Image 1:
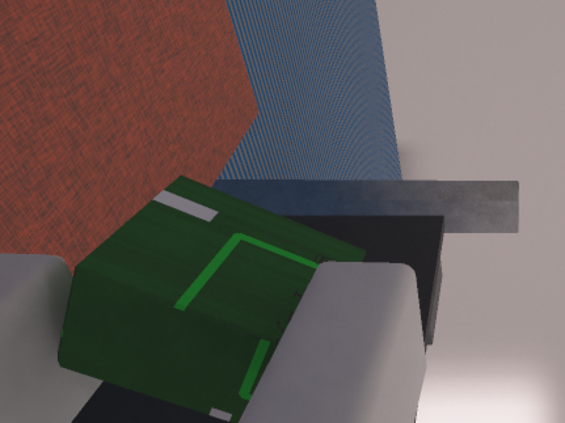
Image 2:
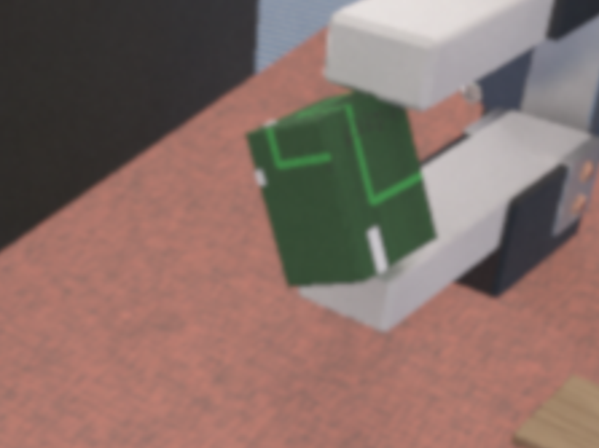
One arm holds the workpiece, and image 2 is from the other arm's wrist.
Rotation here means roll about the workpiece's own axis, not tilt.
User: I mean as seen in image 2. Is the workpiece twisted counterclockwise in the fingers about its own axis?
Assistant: yes

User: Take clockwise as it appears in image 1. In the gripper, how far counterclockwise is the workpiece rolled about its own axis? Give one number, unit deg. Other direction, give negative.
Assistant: -26
